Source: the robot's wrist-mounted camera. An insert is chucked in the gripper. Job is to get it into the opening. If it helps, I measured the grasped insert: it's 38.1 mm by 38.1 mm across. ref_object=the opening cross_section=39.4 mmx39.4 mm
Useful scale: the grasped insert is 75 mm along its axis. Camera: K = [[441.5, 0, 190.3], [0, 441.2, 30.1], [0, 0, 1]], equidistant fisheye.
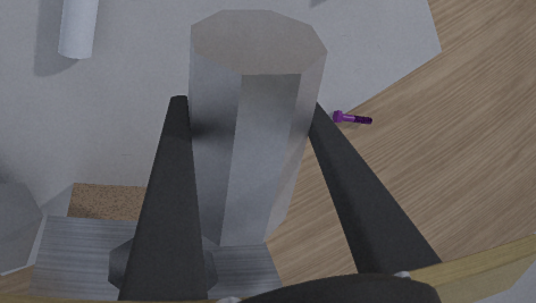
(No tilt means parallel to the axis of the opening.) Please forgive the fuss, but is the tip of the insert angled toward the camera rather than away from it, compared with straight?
No
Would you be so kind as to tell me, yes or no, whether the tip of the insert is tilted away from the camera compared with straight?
Yes
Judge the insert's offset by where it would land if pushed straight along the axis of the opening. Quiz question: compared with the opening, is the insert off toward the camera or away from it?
Away from it
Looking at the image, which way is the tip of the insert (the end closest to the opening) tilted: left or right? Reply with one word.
right
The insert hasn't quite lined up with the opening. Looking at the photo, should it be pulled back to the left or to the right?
It should be pulled back to the left.
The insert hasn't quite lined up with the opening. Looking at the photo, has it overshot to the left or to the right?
It has overshot to the right.
